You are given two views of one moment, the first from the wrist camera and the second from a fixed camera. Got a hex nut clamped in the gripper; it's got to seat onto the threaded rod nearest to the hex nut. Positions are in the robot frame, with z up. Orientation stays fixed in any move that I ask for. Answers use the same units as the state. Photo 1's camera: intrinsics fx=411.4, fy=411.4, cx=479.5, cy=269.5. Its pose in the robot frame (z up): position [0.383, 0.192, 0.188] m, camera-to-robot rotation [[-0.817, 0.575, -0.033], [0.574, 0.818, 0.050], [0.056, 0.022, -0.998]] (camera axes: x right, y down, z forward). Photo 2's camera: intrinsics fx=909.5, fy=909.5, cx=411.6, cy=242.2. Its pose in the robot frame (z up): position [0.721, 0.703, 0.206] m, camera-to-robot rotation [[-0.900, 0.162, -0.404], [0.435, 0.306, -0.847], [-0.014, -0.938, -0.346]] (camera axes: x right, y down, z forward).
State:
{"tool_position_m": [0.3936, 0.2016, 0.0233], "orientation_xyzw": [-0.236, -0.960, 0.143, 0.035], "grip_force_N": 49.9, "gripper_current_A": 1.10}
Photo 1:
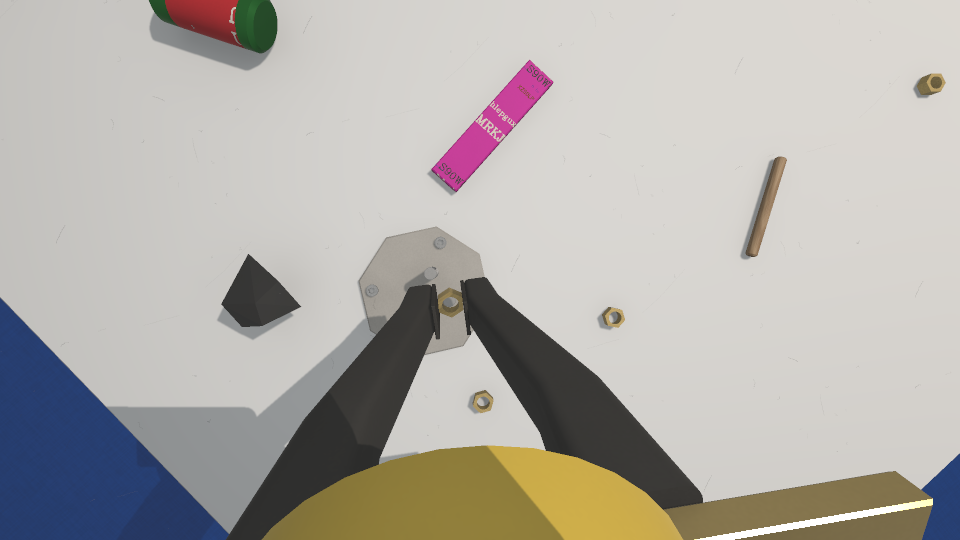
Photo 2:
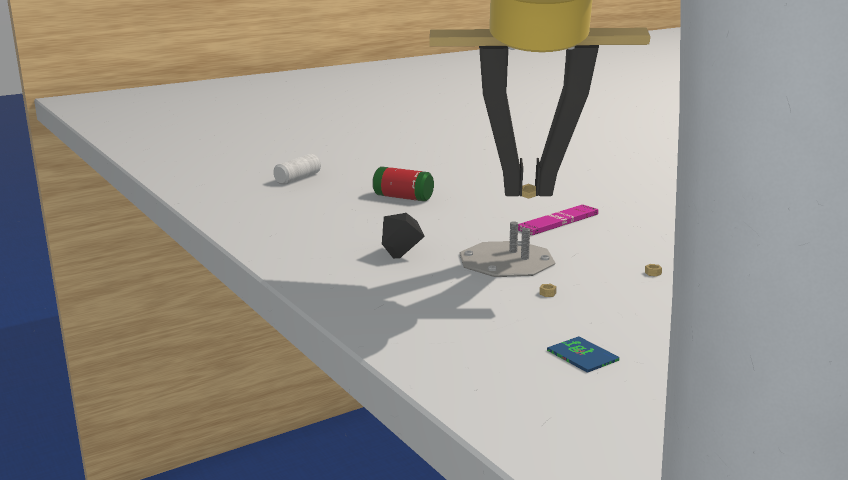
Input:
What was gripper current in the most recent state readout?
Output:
1.10 A
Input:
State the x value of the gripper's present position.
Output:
0.3936
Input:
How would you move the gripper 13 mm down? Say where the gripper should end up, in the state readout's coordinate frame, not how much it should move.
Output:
[0.3936, 0.2016, 0.0103]
